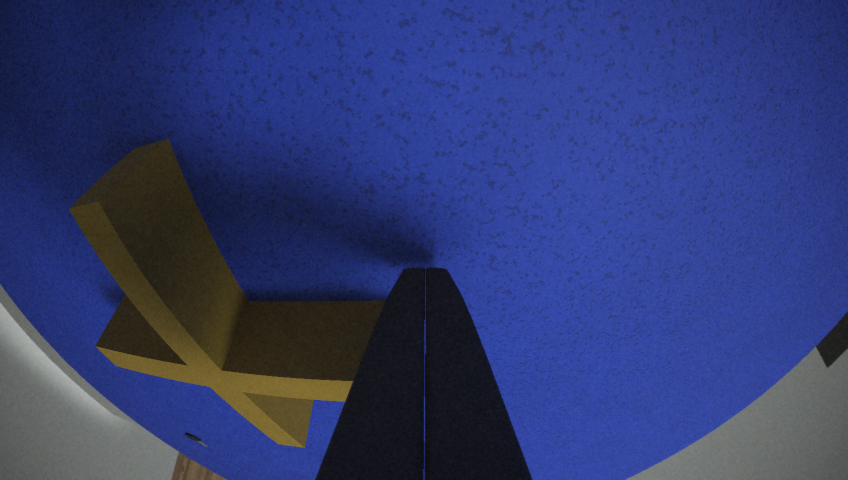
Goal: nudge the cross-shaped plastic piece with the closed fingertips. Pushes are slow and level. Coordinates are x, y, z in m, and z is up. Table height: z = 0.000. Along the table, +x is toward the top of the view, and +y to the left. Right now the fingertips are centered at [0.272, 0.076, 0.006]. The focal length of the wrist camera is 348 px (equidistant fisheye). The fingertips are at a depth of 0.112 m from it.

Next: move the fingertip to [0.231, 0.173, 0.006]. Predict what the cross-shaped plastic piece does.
It slides along with almost no turn.

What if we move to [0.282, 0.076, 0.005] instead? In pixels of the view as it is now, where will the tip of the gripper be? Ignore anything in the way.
[425, 250]
